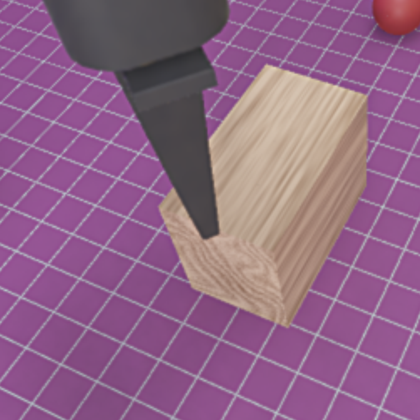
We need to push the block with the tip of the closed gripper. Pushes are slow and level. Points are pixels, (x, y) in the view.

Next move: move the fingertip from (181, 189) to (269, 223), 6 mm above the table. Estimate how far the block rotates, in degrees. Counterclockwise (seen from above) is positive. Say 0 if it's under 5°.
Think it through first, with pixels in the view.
In the view, it goes mostly right.
The center of mass is at (277, 194). Projected to the push's height, it's at (282, 228).
The push's line passes through the center of mass.
Pushing right, through the center of mass, slides it with almost no turn.
Answer: 0
